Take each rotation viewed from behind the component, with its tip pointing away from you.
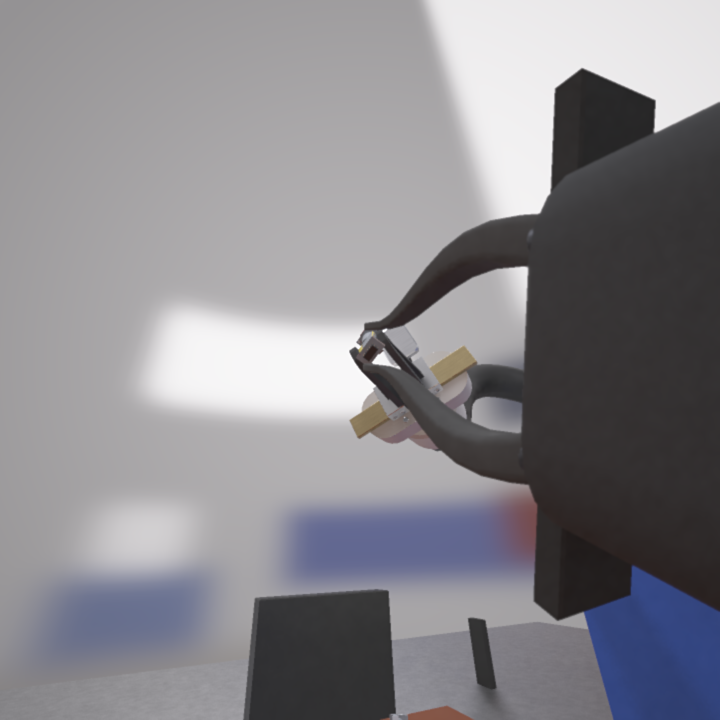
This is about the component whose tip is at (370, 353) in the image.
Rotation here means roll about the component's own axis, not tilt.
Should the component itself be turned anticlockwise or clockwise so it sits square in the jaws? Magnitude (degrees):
19 deg anticlockwise
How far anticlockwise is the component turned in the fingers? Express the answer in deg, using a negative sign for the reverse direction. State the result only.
-19
